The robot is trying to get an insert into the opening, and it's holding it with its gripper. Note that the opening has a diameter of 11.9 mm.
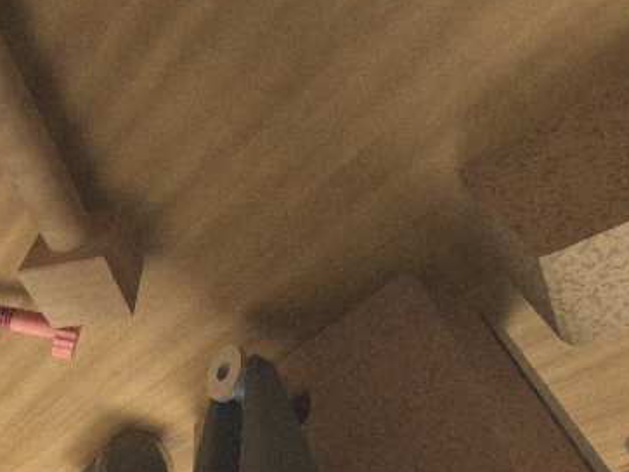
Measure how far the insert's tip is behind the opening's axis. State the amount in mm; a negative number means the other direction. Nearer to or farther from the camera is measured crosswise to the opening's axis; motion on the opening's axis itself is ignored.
-0.5
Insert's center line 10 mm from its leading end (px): (249, 383)
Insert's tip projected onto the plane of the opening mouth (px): (297, 403)
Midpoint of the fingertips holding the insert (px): (242, 372)
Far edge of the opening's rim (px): (281, 400)
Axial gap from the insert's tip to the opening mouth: 6.9 mm
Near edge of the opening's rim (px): (309, 413)
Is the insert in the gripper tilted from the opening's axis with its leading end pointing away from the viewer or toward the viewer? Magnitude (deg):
1° away
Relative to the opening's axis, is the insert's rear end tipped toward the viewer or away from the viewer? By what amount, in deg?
1° toward
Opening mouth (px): (294, 406)
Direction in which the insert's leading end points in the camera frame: [0.79, 0.47, 0.39]
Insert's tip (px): (278, 395)
